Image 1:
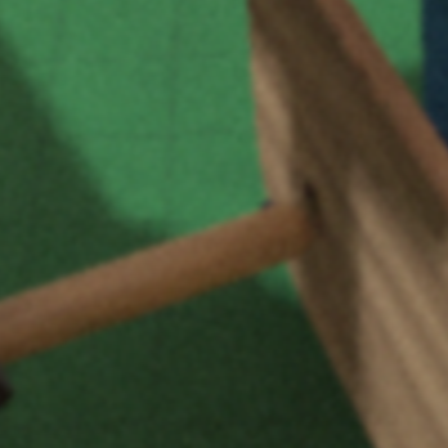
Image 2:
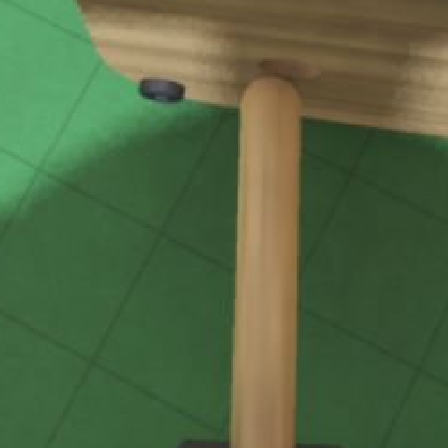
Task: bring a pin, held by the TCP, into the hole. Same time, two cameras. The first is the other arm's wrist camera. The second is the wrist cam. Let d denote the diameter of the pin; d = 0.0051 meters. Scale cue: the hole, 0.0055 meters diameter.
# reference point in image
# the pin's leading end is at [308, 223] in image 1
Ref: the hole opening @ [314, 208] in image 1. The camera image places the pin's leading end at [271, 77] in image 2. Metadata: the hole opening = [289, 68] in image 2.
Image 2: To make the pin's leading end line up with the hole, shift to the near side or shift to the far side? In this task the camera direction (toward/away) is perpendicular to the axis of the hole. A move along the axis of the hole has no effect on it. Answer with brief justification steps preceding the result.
Image 2: tip at [271, 77], hole at [289, 68]
Image 1: tip at [308, 223], hole at [314, 208]
Let g be the gap along the axis, d the offset away from image 2's camera, and s the offset to the right in image 2
s ≈ -1.4 mm
In image 2 it looks 1.0 mm out along the axis: 0.96 g + 0.27 d = 1.0
In image 1 it looks 1.2 mm across the axis (down is positive): 0.71 d + 0.7 s = 1.2
Solving: g = 0.2 mm, d = 3.1 mm
So: near side

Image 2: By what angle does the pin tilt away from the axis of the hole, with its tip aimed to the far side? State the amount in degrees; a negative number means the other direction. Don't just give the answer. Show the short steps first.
If it were straight, the pin would be seen about 75° from end-on
It's seen about 75° from end-on
Its back end leans 75 - 75 = 0°
So: 0

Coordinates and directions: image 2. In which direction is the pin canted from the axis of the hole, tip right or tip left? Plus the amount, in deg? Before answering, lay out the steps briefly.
Tip at [271, 77]
20 mm back along its center line: [265, 310]
If it were straight, that would be at [238, 308]
The difference has a component of 27.7 px right
At about 12.09 px/mm, that's 27.7 / 12.09 = 2.3 mm
Its back end leans asin(2.3 / 20) = 7° that way, so its tip points left
So: left, 7°

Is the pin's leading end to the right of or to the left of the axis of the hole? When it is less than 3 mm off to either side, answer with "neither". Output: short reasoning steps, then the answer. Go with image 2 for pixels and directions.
Tip at [271, 77], hole at [289, 68]
Gap along the axis ≈ 0.2 mm
Pushed straight in, it lands at [272, 75]
Its miss has a component of 15.9 px left
Scale that way ≈ 11.61 px/mm
Offset = 15.9 / 11.61 = 1.4 mm
So: neither
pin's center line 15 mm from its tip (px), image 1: [154, 278]
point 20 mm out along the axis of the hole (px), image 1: [96, 266]
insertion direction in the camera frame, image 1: [0.95, -0.23, 0.19]
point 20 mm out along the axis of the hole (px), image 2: [255, 304]
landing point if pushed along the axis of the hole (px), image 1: [310, 223]
